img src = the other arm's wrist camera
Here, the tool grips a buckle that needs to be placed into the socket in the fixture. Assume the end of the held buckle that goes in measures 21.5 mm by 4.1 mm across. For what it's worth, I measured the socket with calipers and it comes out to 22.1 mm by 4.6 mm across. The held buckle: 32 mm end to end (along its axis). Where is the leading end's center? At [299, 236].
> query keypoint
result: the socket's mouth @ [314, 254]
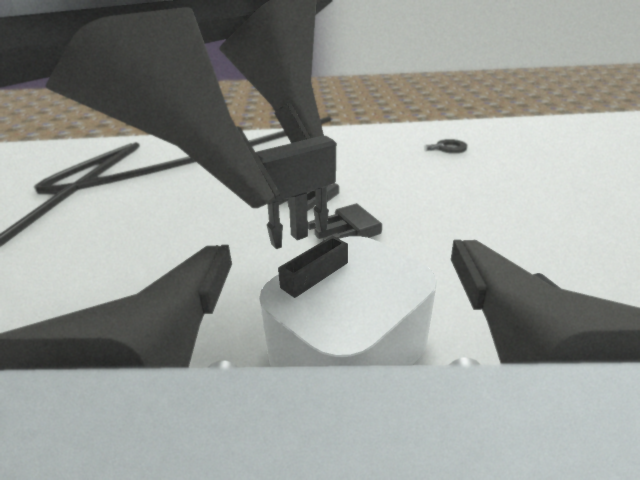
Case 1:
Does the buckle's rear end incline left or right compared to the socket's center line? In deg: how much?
right, 1.5 deg
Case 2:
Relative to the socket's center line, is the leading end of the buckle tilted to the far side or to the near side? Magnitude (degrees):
far side, 1.4 deg
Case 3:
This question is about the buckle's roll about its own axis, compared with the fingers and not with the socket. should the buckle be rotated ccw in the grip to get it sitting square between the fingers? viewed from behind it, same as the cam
yes
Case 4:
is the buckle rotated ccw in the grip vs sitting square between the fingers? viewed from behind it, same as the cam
no
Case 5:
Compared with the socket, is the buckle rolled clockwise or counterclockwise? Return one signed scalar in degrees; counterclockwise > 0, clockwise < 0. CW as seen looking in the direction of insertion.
-11.5
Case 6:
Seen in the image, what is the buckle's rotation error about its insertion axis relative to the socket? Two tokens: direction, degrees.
clockwise 11.5
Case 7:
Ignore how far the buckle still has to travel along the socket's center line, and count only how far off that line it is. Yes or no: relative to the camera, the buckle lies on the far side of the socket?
Yes
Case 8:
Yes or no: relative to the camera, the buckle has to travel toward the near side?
Yes
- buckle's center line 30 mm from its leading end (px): [295, 151]
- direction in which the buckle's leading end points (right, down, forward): [-0.01, 0.82, 0.57]
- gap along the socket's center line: 4 mm
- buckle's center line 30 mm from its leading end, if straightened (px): [293, 150]
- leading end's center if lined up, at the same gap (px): [313, 245]
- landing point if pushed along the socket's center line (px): [300, 245]
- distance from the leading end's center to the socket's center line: 7 mm
